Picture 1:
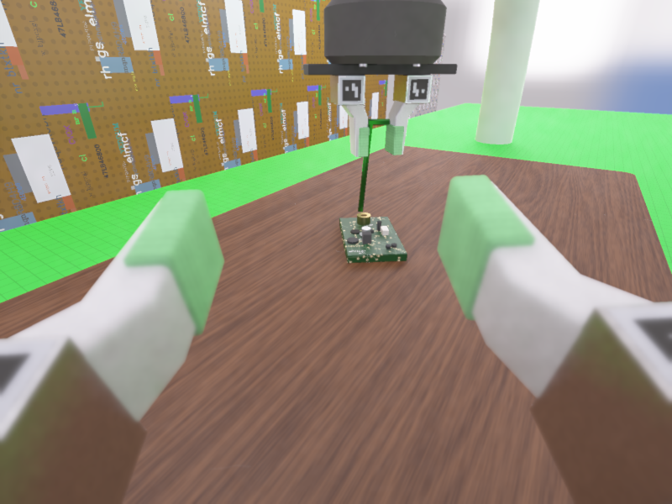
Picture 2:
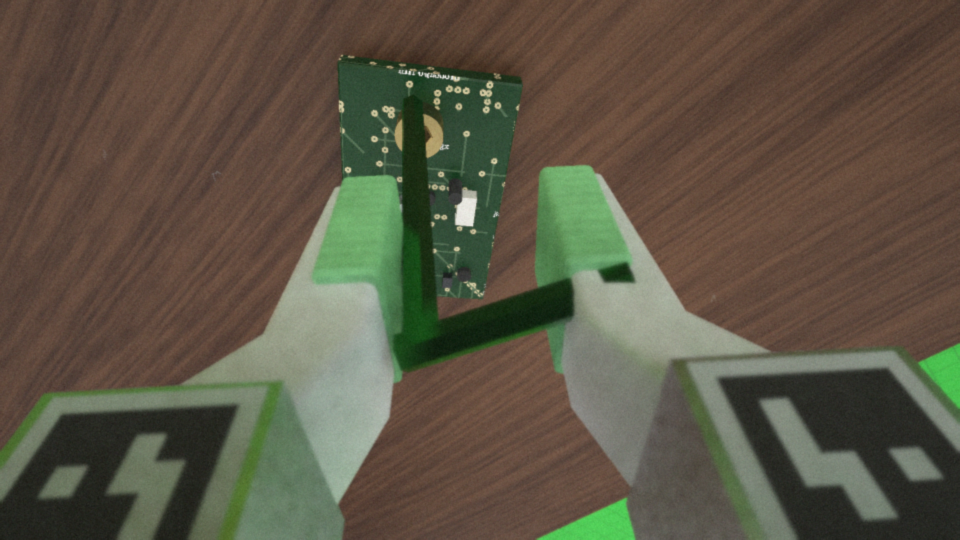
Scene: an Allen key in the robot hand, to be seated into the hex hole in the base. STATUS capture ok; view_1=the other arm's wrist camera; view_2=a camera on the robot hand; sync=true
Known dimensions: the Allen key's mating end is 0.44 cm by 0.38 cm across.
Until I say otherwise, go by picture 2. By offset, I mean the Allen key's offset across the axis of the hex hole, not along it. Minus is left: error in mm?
-2.2 mm
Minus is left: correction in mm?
2.2 mm
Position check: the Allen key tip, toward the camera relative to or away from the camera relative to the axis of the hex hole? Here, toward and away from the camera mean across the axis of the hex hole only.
Toward
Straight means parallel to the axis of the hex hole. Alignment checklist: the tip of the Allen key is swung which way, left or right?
left
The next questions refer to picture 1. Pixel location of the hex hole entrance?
(363, 215)
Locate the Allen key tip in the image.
(360, 211)
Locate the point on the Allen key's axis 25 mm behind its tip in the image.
(363, 179)
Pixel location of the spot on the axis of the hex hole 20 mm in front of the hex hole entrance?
(364, 189)
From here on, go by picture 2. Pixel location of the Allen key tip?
(412, 104)
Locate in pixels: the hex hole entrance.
(419, 136)
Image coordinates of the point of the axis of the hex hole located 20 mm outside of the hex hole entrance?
(413, 184)
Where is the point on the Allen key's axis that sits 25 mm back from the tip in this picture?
(414, 164)
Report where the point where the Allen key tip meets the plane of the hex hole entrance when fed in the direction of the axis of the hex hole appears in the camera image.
(412, 104)
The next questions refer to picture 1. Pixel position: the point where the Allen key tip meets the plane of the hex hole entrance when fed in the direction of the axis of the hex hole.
(360, 211)
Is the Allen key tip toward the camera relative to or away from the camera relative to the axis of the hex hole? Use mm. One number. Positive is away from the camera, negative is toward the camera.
+6.5
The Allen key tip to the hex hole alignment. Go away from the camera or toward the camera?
Toward
